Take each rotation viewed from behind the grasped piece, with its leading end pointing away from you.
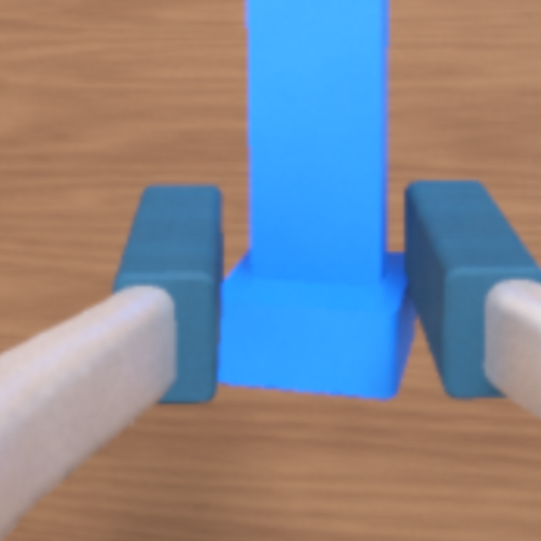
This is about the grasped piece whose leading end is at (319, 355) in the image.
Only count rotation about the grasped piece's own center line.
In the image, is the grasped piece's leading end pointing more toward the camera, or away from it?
Away

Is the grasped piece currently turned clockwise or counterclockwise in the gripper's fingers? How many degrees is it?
14 degrees clockwise

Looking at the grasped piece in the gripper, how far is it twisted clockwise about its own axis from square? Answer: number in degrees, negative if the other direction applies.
14
